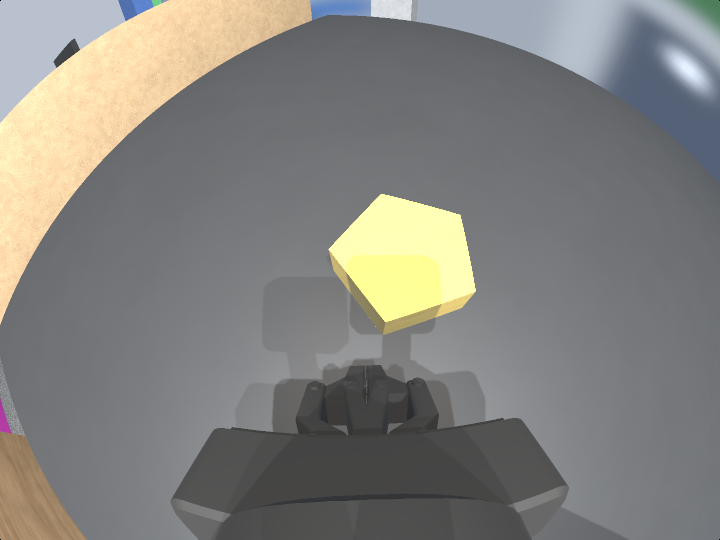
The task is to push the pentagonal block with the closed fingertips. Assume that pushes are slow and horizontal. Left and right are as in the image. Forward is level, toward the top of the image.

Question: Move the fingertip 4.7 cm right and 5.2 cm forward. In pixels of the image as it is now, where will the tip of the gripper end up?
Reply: [448, 281]

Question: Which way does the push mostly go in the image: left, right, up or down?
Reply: up

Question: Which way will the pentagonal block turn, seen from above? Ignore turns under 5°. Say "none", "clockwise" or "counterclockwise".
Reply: counterclockwise
